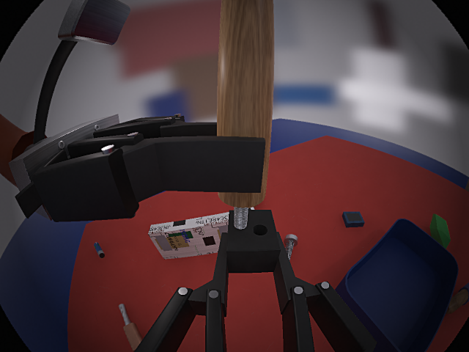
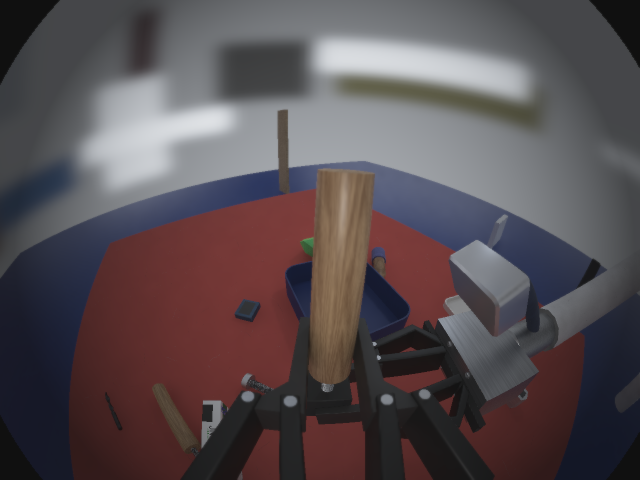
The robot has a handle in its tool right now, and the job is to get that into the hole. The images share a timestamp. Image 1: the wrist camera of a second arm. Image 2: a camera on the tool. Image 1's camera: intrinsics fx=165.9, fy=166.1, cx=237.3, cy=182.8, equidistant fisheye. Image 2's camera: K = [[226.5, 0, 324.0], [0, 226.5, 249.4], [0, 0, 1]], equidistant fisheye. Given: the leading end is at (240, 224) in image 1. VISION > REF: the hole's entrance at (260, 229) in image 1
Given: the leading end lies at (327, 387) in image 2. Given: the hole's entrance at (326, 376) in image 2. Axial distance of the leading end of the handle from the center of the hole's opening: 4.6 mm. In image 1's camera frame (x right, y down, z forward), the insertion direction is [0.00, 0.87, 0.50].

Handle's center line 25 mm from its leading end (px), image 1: (241, 190)
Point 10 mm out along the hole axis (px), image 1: (261, 218)
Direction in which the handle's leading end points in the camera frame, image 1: [-0.02, 0.86, 0.52]
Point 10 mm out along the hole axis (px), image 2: (326, 368)
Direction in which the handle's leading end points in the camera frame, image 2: [-0.05, 0.92, 0.40]
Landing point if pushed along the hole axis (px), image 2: (327, 390)
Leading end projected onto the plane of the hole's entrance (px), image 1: (240, 230)
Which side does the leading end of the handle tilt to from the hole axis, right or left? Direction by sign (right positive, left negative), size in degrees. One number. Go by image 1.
-1
